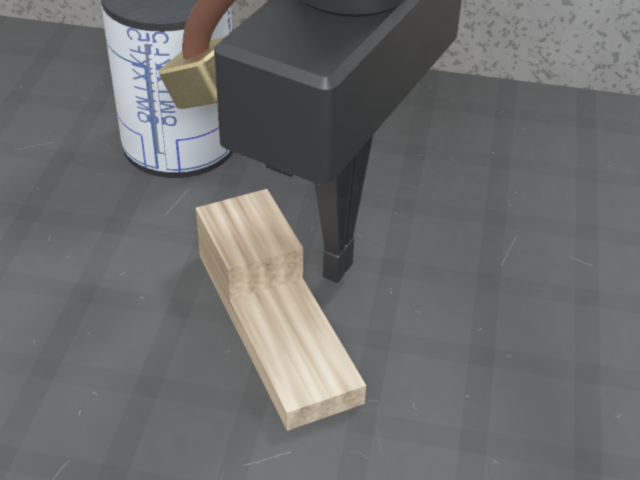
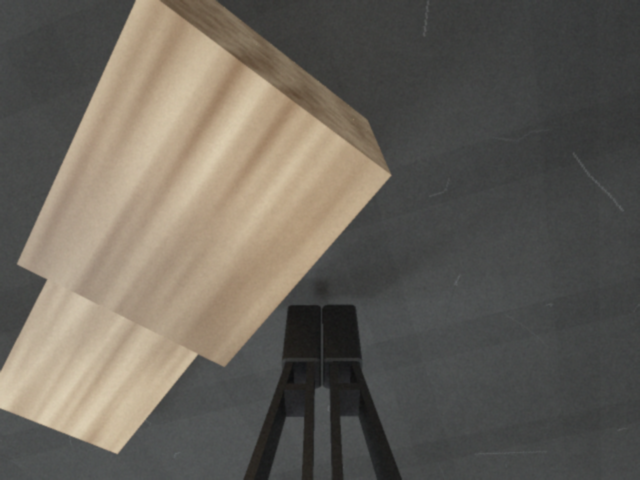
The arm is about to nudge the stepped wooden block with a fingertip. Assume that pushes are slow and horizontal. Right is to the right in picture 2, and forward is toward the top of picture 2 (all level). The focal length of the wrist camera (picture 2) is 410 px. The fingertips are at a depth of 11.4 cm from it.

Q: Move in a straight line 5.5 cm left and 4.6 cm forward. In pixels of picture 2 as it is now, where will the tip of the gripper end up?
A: (77, 158)

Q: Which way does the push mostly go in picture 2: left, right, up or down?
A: left

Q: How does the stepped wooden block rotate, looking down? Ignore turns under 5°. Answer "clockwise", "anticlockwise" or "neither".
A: anticlockwise
